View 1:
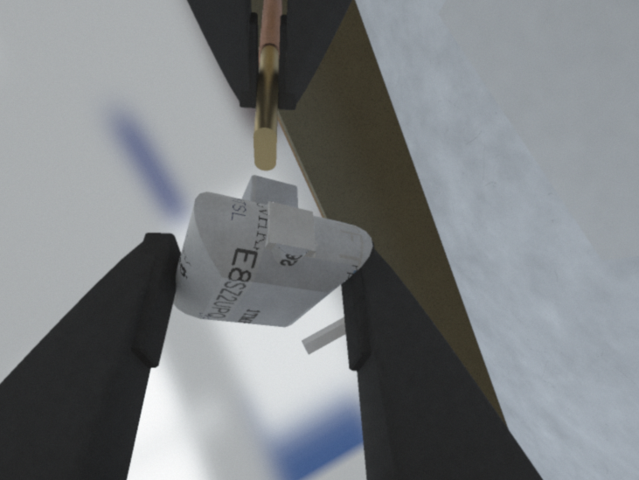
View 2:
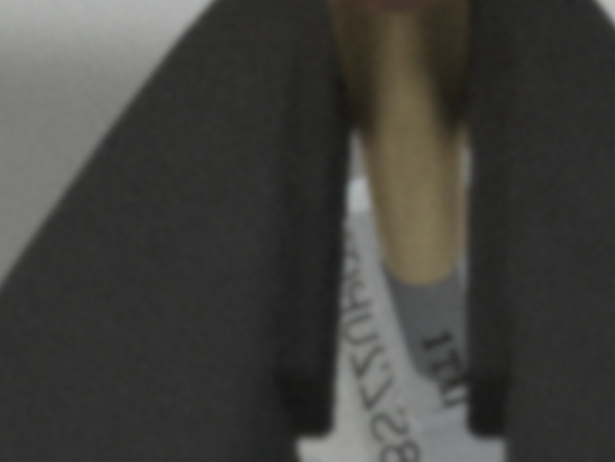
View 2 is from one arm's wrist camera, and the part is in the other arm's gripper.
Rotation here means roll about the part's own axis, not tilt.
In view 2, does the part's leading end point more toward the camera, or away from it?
Toward

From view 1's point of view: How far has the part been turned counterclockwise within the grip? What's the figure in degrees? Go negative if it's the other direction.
-19

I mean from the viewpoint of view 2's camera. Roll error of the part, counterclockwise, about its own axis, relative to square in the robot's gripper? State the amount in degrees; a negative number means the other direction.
19
